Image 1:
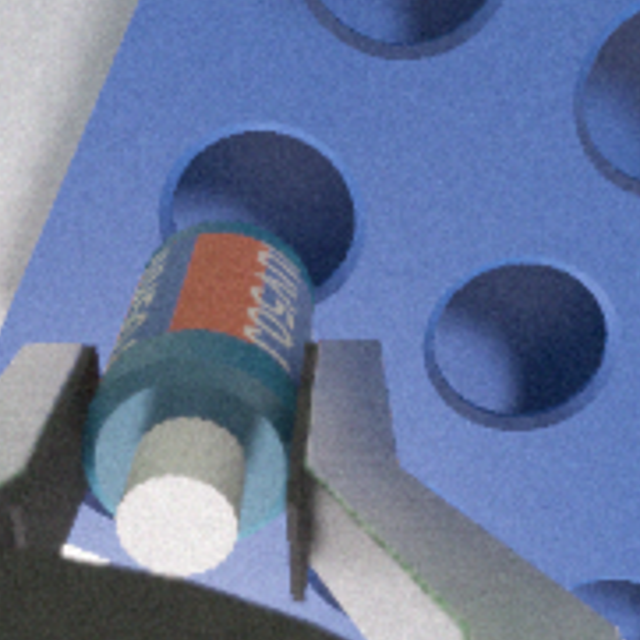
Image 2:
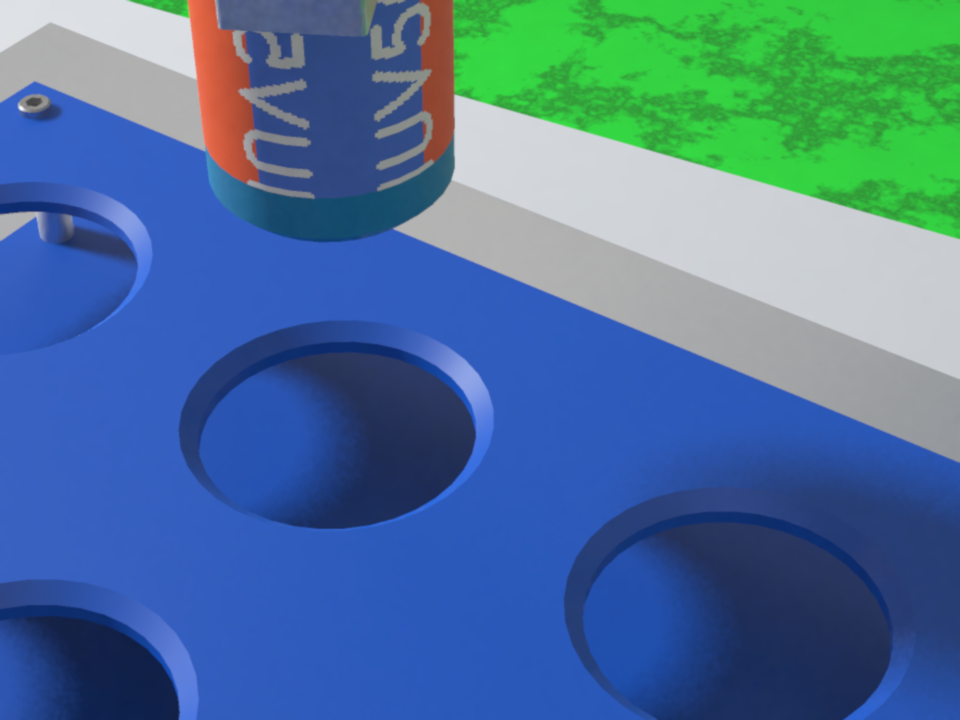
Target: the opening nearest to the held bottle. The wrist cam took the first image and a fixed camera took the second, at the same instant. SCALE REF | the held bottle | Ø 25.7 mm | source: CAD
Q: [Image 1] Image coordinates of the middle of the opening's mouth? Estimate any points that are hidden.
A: [262, 223]
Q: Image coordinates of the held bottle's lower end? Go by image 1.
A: [228, 296]
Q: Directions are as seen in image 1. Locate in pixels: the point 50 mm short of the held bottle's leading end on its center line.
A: [187, 481]
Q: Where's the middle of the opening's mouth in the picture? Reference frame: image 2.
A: [336, 419]
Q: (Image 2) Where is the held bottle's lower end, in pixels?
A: [332, 179]
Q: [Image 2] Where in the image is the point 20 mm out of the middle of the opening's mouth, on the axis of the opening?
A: [327, 281]
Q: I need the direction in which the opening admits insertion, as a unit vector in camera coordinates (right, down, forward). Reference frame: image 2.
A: [0.00, 0.76, 0.65]
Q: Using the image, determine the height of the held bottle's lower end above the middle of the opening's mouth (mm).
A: 32 mm
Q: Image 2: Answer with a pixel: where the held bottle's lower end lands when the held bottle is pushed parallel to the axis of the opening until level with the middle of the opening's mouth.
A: [346, 405]
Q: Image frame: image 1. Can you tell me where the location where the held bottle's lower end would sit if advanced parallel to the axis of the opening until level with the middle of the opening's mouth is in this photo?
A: [248, 219]
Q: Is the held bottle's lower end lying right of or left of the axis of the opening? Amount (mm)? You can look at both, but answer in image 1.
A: Left, 2 mm
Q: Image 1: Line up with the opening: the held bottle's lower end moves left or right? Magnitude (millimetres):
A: Right, 2 mm
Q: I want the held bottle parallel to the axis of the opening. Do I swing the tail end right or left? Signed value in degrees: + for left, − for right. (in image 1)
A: 1
